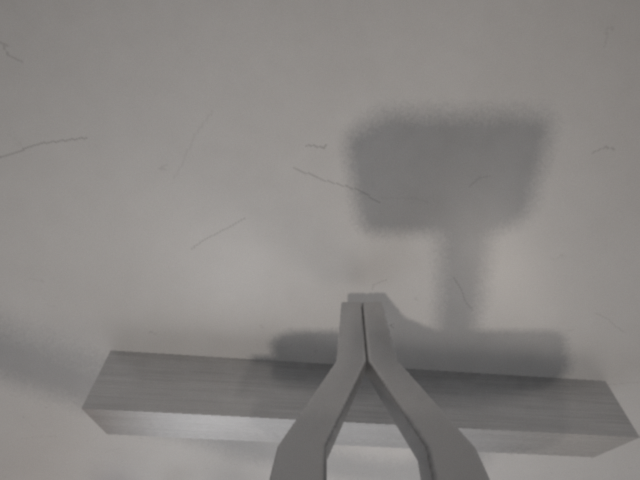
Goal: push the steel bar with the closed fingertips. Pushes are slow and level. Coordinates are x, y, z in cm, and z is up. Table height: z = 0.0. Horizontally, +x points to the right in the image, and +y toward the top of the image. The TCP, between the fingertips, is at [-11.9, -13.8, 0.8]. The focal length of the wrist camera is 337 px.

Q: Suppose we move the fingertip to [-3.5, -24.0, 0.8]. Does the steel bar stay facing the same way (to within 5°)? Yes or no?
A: No

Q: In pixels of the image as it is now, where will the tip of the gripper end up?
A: [500, 423]

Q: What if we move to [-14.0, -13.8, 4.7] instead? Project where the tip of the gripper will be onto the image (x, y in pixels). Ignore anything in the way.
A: [286, 441]

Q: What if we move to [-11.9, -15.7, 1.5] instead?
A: [358, 357]

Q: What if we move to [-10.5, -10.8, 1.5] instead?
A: [425, 263]
